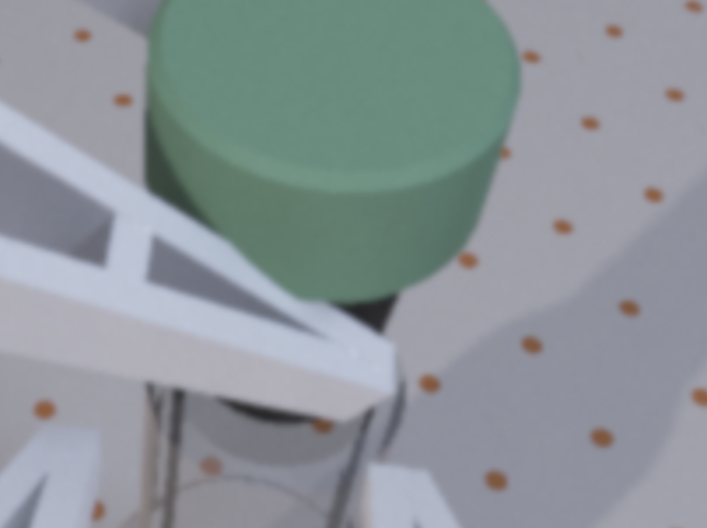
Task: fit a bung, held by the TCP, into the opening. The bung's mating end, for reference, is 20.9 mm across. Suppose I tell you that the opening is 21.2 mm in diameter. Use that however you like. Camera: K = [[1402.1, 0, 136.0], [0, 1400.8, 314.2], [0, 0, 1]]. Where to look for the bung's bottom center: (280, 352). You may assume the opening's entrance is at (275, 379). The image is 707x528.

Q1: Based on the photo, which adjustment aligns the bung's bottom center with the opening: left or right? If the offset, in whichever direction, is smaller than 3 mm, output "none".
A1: none
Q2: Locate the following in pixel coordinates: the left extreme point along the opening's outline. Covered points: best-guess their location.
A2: (175, 360)
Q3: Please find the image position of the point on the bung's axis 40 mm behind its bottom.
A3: (333, 54)
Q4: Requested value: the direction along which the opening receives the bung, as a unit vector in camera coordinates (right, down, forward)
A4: [-0.02, 0.61, 0.80]
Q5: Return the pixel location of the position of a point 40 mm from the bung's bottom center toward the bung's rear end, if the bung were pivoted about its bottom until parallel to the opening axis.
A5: (334, 54)
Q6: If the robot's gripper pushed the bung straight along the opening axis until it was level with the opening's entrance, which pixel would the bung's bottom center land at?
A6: (275, 379)
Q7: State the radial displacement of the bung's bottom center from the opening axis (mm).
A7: 0 mm
